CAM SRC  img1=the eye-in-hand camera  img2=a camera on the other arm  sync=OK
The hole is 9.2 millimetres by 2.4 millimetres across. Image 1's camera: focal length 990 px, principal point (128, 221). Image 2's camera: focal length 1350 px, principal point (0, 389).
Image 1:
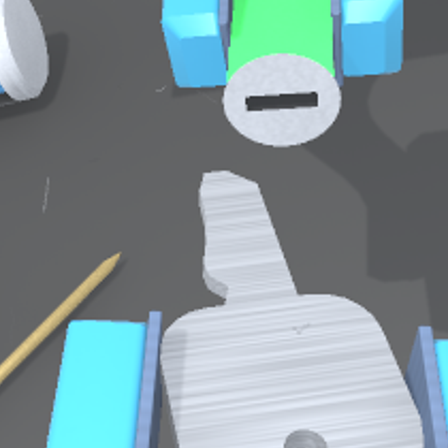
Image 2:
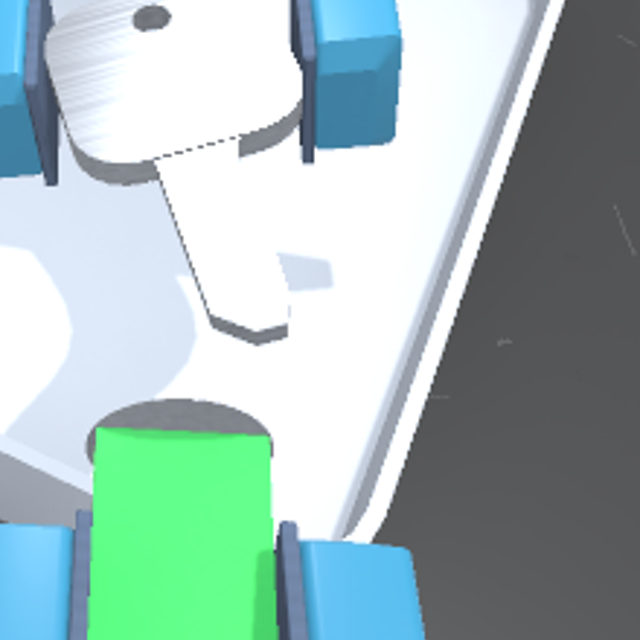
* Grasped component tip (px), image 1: (214, 178)
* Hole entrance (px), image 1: (281, 101)
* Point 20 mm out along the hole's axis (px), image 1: (279, 210)
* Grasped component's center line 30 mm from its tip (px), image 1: (277, 372)
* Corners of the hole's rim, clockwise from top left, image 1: (244, 96), (317, 91), (318, 106), (246, 111)
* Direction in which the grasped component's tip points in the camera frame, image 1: [-0.15, -0.68, 0.72]
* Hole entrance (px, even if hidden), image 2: (179, 450)
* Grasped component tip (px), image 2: (271, 334)
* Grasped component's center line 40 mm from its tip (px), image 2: (152, 30)
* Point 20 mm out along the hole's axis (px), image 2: (179, 257)
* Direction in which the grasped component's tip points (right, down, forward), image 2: [0.19, 0.80, -0.57]
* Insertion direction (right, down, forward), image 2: [-0.08, 0.83, -0.56]
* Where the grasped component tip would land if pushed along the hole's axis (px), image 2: (277, 463)
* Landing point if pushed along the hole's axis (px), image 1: (220, 112)
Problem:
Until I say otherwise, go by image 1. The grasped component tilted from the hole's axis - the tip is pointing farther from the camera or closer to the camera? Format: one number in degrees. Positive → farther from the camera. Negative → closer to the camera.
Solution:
1
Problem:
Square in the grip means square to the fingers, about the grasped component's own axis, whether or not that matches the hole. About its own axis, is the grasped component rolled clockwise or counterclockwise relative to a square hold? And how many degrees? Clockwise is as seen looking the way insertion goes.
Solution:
0°
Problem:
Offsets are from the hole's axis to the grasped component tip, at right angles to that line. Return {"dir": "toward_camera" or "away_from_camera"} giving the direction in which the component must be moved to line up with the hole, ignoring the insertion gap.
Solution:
{"dir": "toward_camera"}
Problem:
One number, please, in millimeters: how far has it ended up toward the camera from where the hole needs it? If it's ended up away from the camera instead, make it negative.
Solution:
-2.3 mm
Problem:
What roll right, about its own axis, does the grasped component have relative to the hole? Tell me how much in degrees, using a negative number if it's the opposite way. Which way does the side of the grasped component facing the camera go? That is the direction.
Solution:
9
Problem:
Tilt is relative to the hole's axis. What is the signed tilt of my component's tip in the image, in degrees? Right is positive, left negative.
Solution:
-15°
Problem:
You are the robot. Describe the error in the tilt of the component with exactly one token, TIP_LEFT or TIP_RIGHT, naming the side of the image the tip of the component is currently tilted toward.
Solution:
TIP_LEFT
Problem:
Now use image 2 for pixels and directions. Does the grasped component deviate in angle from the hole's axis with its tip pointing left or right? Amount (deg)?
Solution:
Right, 15°
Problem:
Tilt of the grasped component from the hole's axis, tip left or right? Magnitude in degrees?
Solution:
Right, 15°
